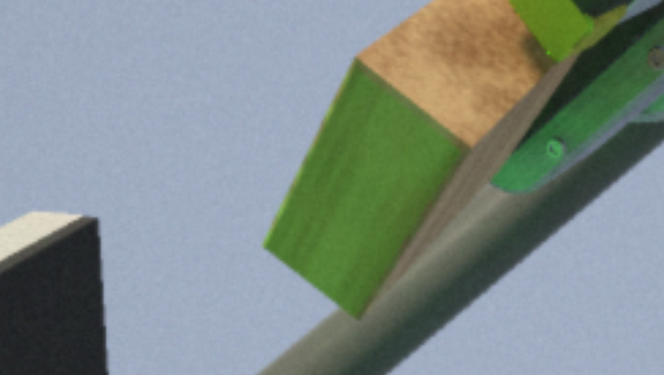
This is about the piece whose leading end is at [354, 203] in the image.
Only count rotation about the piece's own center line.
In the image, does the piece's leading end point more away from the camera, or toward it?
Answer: Toward
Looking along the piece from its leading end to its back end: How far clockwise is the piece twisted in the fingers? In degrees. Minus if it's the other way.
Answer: -11
